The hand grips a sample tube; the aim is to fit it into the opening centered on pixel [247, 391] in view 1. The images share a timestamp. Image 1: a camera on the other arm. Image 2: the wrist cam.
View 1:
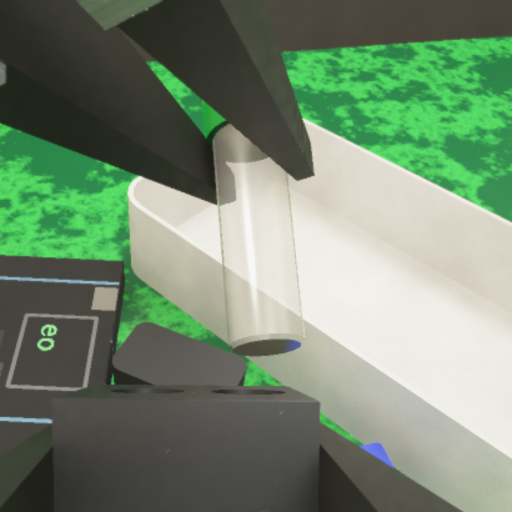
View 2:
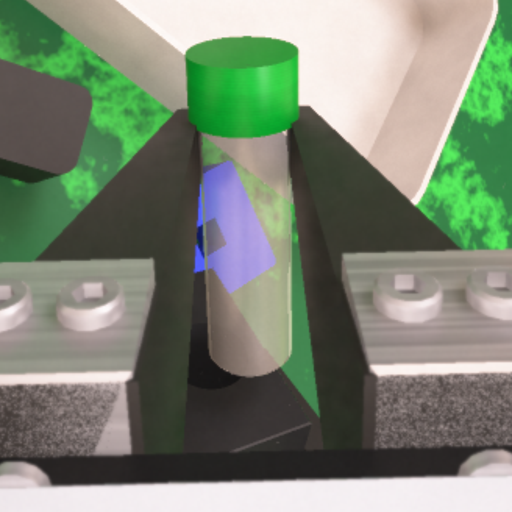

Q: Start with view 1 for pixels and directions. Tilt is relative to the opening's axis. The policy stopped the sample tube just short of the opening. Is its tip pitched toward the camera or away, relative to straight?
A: Its tip is pitched toward the camera.
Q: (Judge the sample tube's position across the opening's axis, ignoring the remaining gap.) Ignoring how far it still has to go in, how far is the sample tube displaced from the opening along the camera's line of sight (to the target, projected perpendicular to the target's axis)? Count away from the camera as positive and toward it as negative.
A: -9.8 mm
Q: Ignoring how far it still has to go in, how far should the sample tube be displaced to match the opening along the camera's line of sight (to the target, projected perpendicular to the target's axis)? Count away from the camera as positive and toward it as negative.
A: +9.8 mm
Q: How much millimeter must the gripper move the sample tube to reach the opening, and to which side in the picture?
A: 4.4 mm to the left
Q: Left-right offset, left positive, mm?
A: -4.4 mm
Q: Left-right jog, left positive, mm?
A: 4.4 mm
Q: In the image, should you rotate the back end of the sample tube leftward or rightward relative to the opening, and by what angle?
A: Rightward, 6°
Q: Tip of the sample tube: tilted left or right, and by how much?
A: Right by 6°
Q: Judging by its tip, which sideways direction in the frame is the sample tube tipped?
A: Right
